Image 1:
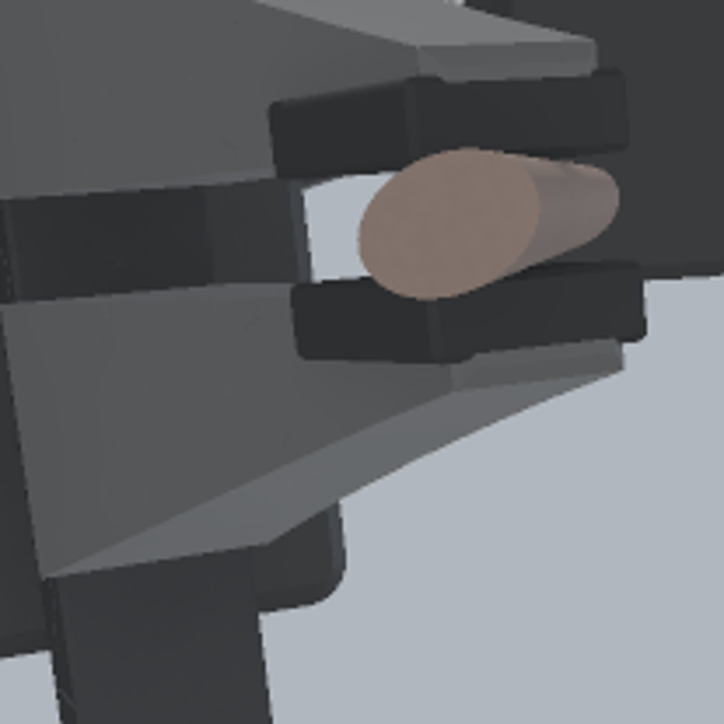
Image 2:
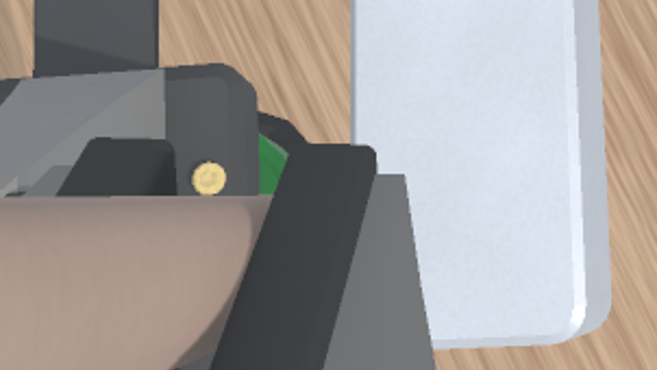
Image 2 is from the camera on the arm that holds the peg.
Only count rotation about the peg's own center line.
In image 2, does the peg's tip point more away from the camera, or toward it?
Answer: Away
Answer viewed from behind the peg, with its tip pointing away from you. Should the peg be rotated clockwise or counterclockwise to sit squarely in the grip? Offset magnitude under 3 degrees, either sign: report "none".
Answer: Counterclockwise
